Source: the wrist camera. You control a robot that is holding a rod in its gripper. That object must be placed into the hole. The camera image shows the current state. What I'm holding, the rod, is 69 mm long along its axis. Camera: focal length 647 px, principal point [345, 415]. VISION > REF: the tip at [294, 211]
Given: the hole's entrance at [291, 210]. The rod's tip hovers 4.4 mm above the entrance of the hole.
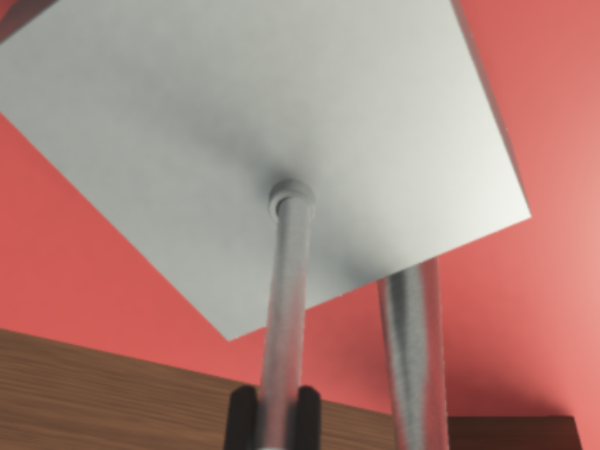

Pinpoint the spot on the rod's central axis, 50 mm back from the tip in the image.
[281, 374]
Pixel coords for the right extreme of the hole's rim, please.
[307, 212]
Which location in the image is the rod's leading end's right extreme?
[310, 213]
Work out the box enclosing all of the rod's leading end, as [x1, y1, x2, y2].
[278, 197, 310, 224]
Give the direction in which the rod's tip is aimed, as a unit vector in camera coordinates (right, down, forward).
[0.00, -0.80, 0.60]
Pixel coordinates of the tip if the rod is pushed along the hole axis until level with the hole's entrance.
[295, 200]
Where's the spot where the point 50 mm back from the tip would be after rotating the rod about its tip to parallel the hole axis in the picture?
[281, 374]
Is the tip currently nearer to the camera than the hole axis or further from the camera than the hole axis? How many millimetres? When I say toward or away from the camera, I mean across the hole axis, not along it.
nearer, 3.2 mm
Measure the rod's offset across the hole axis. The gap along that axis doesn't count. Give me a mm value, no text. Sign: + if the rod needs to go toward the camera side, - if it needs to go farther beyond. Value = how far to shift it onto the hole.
-3.2
